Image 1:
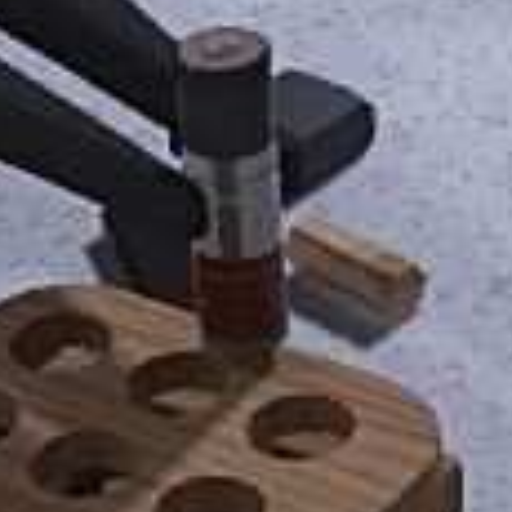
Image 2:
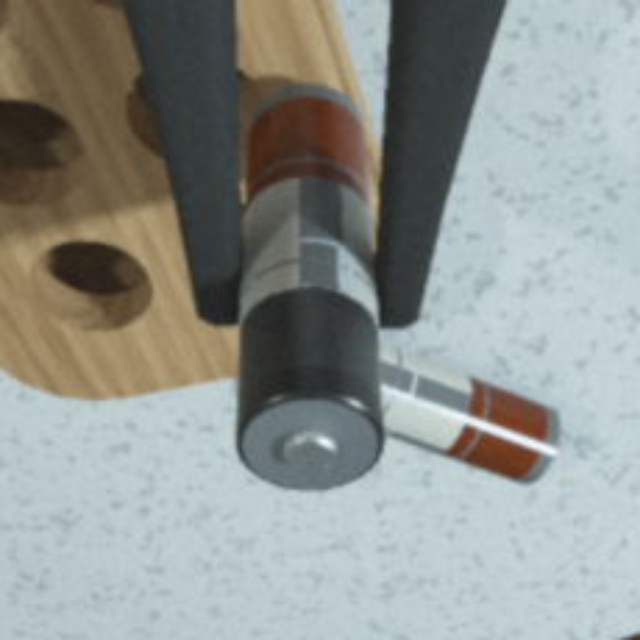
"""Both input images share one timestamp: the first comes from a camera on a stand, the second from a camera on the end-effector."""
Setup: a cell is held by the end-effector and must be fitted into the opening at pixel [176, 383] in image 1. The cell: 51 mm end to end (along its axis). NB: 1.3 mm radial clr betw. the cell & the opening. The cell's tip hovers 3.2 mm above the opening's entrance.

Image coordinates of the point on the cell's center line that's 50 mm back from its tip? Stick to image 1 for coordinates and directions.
(221, 47)
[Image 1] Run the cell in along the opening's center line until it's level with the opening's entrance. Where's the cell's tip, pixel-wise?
(246, 348)
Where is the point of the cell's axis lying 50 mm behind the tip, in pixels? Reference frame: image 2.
(310, 446)
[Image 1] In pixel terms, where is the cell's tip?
(244, 331)
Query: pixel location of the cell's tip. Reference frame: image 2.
(306, 131)
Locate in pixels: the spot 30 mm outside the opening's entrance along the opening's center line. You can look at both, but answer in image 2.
(176, 277)
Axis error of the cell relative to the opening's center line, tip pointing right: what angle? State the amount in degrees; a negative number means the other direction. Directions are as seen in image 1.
-1
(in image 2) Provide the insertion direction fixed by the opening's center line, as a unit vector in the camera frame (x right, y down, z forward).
[0.01, -0.70, 0.71]
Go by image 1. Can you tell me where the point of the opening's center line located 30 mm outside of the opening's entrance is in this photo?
(156, 220)
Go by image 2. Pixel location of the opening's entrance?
(195, 112)
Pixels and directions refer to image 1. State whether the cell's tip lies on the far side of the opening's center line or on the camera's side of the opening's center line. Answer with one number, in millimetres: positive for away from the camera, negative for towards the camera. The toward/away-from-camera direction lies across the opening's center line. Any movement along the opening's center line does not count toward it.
7
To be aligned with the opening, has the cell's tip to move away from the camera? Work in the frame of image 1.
No
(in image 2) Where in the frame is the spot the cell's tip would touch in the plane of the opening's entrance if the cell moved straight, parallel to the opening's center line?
(307, 115)
